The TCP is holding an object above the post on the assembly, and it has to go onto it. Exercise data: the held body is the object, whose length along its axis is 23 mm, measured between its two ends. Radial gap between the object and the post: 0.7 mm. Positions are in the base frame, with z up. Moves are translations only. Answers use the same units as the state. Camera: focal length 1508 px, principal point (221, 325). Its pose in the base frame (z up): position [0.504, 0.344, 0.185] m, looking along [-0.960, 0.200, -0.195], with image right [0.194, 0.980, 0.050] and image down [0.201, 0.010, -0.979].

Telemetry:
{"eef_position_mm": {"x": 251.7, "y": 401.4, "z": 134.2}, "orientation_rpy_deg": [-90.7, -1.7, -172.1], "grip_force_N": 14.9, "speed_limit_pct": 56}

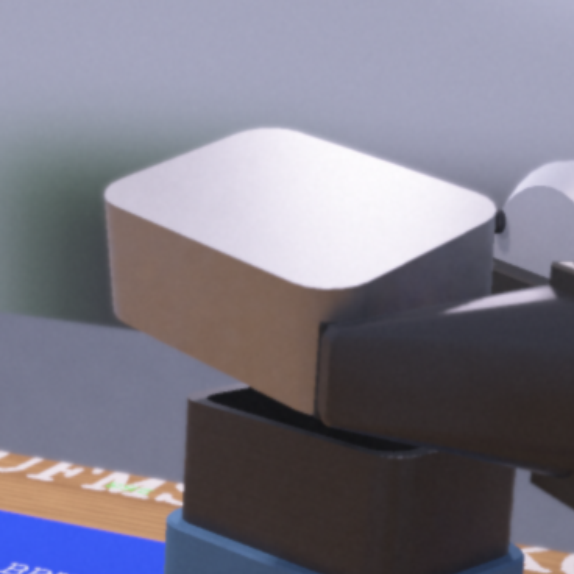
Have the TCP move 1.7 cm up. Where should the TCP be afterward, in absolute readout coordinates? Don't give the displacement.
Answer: {"x": 251.7, "y": 401.4, "z": 151.2}
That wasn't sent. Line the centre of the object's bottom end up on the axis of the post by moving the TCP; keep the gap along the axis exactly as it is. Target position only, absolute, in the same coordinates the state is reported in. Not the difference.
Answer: {"x": 243.5, "y": 415.0, "z": 134.2}
